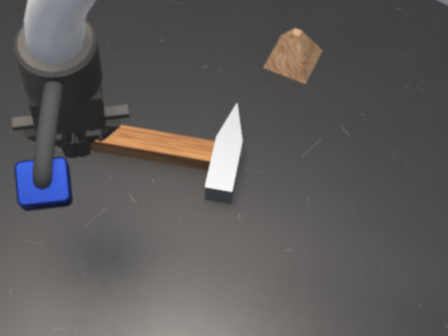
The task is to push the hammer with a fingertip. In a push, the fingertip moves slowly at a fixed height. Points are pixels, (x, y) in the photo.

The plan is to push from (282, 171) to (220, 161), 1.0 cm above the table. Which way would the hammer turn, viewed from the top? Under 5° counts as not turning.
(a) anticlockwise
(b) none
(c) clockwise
b
